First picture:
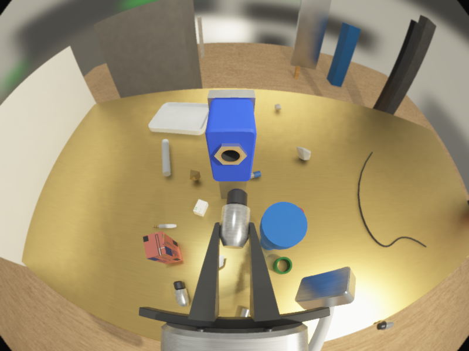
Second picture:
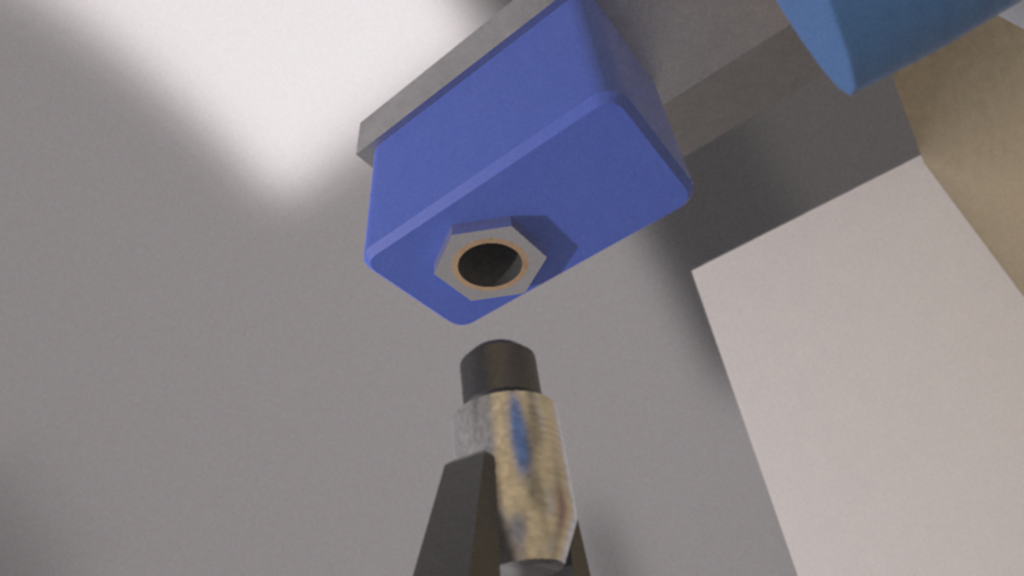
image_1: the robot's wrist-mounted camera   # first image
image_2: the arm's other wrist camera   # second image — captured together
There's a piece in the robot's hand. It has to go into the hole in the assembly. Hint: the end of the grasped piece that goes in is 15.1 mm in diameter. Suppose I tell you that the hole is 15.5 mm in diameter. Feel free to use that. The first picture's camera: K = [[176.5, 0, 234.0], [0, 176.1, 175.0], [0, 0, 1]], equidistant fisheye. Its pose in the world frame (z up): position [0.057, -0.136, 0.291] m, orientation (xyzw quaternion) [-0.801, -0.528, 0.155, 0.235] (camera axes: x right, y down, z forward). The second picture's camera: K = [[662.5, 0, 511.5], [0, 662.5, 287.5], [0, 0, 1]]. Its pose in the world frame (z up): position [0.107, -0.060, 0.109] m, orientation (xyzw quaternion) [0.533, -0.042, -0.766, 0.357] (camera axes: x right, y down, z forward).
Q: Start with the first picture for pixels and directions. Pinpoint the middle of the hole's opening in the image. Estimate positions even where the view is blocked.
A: (230, 156)
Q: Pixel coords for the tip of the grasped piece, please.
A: (237, 191)
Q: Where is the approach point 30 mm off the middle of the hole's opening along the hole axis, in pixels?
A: (230, 188)
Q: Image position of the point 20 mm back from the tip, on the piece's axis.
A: (235, 217)
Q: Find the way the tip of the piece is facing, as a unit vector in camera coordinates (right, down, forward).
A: [0.08, -0.84, 0.53]
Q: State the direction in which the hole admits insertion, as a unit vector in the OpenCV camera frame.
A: [0.00, -0.84, 0.54]
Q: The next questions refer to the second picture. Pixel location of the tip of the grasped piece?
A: (496, 353)
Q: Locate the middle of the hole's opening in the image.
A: (490, 265)
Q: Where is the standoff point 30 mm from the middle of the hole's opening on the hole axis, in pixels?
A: (497, 370)
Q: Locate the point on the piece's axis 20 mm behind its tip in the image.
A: (508, 447)
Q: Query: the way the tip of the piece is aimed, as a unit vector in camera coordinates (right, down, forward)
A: [-0.12, -0.79, 0.60]
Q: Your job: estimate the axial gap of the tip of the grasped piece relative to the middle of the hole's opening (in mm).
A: 30.7
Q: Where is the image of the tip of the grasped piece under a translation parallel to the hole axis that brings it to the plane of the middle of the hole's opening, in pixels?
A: (489, 244)
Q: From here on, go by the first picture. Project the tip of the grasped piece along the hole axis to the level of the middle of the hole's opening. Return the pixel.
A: (237, 159)
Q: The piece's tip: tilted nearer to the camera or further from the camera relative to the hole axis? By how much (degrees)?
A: 0°
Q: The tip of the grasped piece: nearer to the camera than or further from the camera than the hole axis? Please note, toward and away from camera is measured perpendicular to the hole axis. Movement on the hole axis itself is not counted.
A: Further
